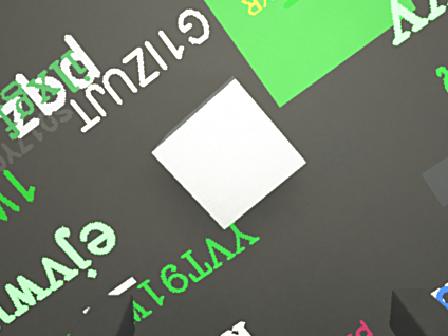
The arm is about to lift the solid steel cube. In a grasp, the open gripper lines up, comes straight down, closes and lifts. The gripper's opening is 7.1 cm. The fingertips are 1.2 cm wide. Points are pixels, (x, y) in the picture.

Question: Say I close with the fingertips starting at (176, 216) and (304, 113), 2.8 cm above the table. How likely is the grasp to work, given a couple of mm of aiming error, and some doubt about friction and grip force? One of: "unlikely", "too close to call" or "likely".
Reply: likely
